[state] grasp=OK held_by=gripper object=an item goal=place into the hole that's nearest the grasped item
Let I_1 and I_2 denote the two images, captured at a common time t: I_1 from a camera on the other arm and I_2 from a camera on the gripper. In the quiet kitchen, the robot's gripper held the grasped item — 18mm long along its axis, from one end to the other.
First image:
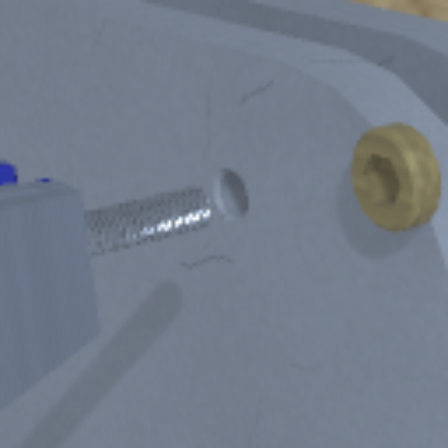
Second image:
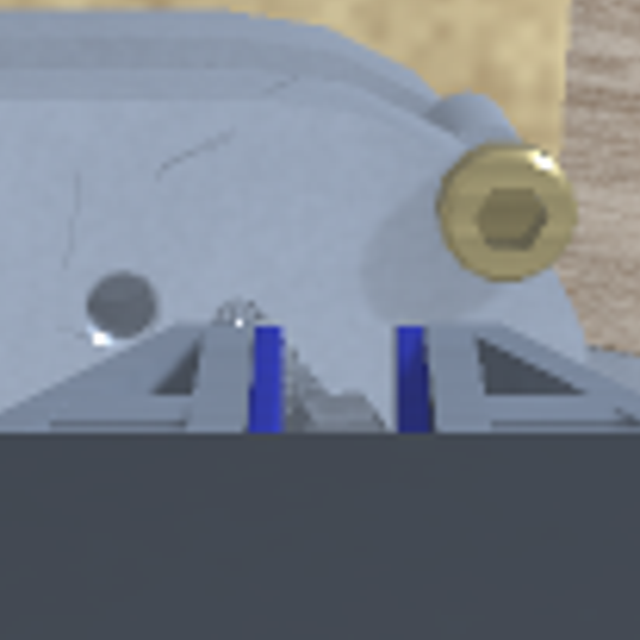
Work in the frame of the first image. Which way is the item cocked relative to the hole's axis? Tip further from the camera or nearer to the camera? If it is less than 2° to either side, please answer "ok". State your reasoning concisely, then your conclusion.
If it were straight, the item would be seen about 55° from end-on
It's seen about 46° from end-on
Its back end leans 55 - 46 = 9° nearer to the camera, so its tip points further from the camera
Answer: Further
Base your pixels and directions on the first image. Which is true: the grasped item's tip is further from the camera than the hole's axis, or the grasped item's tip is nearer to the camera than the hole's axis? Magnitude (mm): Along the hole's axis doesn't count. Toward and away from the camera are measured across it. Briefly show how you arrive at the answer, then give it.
The first image: tip at (198, 207), hole at (230, 195)
The second image: tip at (235, 328), hole at (121, 309)
Let g be the gap along the axis, d the offset away from the first image's camera, and s the offset downward in the first image
s ≈ 0.2 mm
In the first image it looks 2.3 mm out along the axis: 0.82 g + 0.58 d = 2.3
In the second image it looks 5.2 mm across the axis (right is positive): -0.98 d + 0.2 s = 5.2
Solving: g = 6.5 mm, d = -5.3 mm
Answer: Nearer, 5.3 mm
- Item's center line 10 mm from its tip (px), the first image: (90, 233)
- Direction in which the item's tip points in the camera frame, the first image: [0.63, -0.26, 0.73]
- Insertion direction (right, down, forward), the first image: [0.74, -0.27, 0.61]
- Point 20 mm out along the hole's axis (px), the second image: (145, 482)
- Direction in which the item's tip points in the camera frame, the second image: [-0.28, -0.21, 0.94]
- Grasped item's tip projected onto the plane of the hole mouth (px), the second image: (223, 278)
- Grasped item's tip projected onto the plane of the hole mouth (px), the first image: (273, 188)
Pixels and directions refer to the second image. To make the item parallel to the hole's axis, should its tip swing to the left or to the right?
Right
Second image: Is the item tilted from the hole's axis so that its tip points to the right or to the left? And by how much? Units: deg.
Left, 9°
